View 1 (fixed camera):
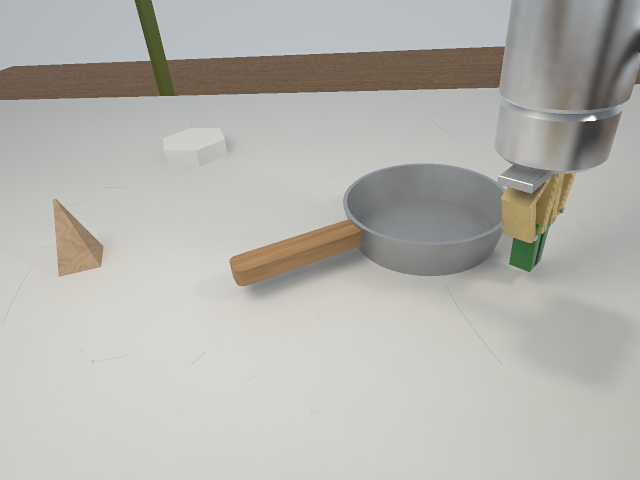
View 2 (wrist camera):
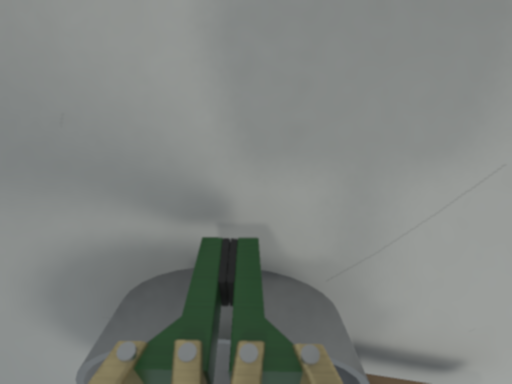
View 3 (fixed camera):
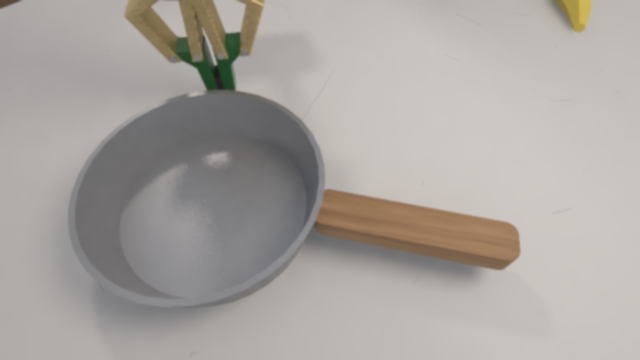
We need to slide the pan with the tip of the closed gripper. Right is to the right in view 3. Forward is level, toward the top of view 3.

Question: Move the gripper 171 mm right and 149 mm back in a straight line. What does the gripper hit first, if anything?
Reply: The pan
